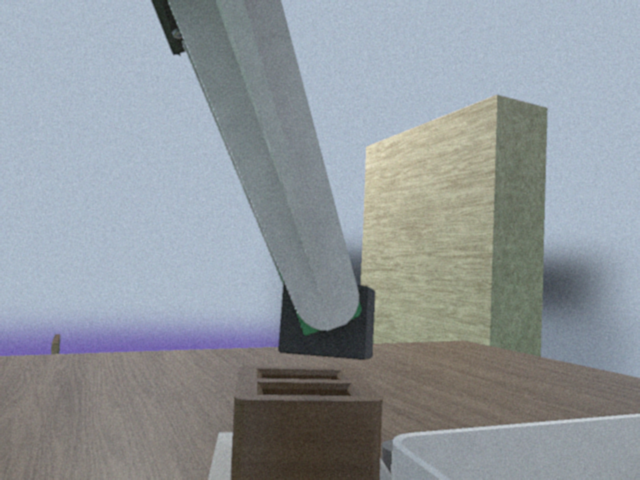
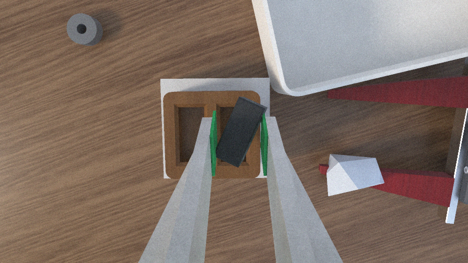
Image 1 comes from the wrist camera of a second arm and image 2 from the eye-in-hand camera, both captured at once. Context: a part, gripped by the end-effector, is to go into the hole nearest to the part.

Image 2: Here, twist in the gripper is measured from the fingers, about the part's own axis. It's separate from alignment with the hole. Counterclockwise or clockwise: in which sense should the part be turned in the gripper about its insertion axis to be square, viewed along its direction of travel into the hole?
Counterclockwise

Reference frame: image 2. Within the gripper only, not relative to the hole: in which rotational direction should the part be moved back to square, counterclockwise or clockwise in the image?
Counterclockwise

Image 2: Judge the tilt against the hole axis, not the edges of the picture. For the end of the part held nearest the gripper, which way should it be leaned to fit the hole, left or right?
right

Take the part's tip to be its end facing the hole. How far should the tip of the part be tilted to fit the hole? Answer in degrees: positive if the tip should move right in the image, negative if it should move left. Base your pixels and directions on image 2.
-7°

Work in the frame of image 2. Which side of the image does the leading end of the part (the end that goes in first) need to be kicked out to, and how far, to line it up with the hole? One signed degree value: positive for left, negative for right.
7°

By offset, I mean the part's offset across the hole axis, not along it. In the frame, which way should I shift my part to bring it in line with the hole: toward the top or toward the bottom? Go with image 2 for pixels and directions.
bottom

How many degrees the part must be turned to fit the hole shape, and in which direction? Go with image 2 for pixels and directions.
25° counterclockwise

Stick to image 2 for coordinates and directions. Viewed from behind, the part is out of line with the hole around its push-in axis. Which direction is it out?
Clockwise

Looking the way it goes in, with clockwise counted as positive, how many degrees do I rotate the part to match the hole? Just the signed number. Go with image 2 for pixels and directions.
-25

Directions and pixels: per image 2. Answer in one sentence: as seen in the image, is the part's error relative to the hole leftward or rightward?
Its error is rightward.

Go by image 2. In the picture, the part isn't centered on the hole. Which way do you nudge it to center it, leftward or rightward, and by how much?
Leftward, 6.0 mm

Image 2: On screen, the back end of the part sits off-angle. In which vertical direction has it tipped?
Up
